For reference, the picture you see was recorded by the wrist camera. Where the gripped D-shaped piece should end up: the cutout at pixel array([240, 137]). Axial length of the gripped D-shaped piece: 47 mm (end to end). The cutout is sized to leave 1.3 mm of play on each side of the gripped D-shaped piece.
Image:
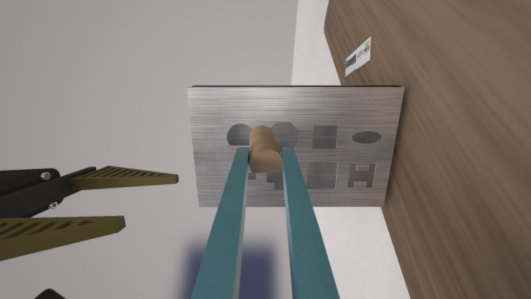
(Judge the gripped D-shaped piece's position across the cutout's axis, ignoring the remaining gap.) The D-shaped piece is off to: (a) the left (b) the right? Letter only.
b
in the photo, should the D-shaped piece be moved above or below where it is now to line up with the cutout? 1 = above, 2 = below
2
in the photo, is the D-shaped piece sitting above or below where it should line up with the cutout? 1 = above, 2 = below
1
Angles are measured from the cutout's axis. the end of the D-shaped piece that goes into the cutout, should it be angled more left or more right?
right
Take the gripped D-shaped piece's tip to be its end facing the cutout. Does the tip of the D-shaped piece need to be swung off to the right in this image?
Yes.
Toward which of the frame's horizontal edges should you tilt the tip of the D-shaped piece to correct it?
Toward the bottom edge
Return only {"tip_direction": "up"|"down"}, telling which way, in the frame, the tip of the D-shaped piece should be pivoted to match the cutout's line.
{"tip_direction": "down"}
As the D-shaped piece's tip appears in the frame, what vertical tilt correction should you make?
Tip tilted down
